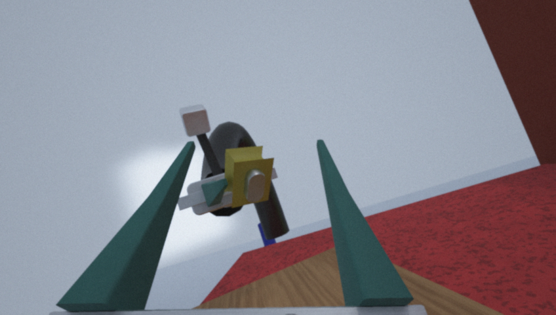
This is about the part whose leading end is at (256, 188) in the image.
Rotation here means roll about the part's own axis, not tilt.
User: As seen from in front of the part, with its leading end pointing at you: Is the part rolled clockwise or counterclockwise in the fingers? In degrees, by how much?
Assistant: clockwise, 11°

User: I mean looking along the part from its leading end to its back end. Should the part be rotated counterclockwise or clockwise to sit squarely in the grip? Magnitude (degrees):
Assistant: counterclockwise, 11°
